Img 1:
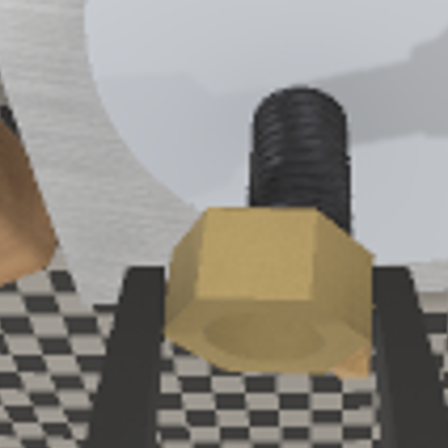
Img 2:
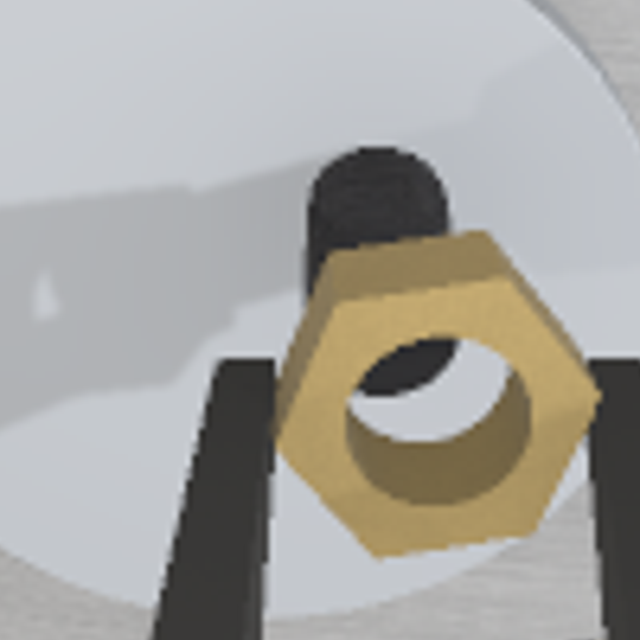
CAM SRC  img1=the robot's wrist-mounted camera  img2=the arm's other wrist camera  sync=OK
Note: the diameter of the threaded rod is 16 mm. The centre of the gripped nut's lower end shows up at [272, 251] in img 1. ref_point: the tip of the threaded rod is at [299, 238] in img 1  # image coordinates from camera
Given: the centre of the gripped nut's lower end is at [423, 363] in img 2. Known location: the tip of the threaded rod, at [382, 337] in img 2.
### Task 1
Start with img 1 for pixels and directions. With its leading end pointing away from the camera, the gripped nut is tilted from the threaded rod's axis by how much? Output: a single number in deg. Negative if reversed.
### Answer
-13

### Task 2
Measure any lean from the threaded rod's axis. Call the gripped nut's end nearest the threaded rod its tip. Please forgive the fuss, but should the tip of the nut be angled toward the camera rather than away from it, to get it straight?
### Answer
No

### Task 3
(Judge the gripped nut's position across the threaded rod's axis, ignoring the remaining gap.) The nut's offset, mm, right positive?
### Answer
-3.9 mm
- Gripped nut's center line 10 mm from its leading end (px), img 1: [266, 315]
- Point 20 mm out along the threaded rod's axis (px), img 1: [298, 350]
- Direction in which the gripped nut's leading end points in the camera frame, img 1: [0.10, -0.84, 0.54]
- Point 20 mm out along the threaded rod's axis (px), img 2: [387, 467]
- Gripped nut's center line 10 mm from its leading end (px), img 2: [434, 407]
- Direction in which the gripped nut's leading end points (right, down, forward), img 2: [-0.08, -0.29, 0.95]
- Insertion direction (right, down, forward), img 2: [-0.02, -0.50, 0.87]
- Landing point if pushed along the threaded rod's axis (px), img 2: [422, 343]
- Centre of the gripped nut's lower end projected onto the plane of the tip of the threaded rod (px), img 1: [272, 234]
